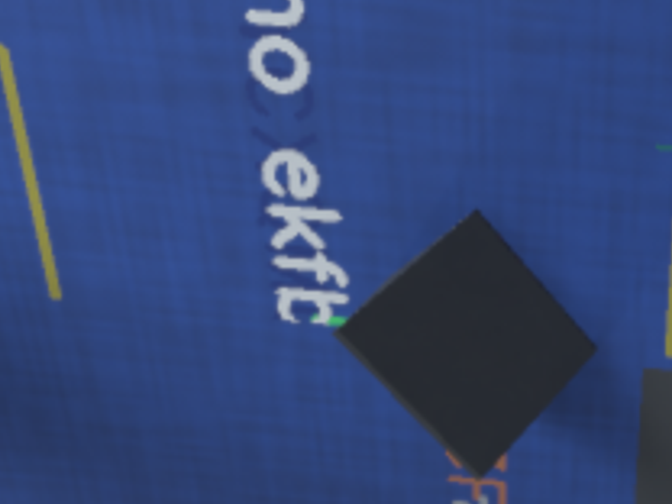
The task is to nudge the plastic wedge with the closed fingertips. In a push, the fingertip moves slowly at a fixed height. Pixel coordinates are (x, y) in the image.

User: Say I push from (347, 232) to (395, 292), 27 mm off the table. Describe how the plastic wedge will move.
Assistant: It slides along with almost no turn.
